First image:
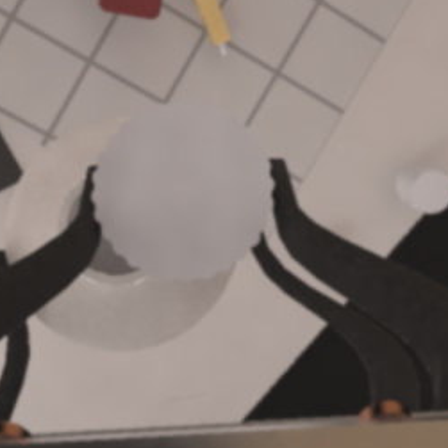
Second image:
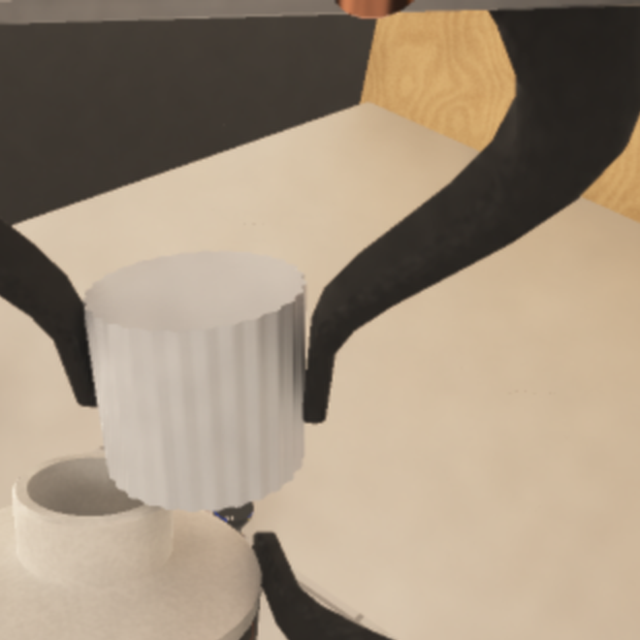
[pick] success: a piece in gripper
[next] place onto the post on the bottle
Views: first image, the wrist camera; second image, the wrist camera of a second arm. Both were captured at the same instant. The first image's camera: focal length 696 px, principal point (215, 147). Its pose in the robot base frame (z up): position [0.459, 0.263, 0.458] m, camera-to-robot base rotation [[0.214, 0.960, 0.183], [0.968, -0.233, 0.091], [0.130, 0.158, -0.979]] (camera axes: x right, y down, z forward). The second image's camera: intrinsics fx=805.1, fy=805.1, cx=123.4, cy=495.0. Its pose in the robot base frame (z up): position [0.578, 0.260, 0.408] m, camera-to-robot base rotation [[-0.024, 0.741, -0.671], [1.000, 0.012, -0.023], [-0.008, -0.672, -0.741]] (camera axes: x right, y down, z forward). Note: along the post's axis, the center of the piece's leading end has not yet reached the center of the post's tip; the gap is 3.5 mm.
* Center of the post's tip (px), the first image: (116, 225)
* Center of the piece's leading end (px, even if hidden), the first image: (193, 188)
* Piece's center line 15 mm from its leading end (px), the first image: (187, 189)
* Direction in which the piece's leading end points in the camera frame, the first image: [0.03, 0.05, 1.00]
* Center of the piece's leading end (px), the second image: (204, 454)
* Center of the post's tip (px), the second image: (93, 484)
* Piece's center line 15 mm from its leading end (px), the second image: (197, 365)
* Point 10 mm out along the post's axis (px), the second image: (91, 423)
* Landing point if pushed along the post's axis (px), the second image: (203, 475)
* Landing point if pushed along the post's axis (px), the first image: (193, 190)

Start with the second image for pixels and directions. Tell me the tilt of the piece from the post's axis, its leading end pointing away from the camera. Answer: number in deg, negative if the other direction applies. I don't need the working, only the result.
7.1

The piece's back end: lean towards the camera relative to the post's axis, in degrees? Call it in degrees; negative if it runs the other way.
7.1

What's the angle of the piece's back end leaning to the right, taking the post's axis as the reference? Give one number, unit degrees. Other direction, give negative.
-5.7

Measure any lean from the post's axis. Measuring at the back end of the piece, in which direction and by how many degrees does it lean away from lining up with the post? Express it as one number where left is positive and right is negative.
+5.7°

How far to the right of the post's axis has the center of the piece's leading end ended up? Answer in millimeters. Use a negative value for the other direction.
17

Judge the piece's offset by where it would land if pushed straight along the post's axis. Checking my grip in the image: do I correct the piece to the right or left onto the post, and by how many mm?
Left, 17 mm

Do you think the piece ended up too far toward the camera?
No

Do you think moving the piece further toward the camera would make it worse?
No

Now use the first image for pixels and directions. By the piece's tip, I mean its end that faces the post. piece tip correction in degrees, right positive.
-3.8

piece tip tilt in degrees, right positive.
3.8
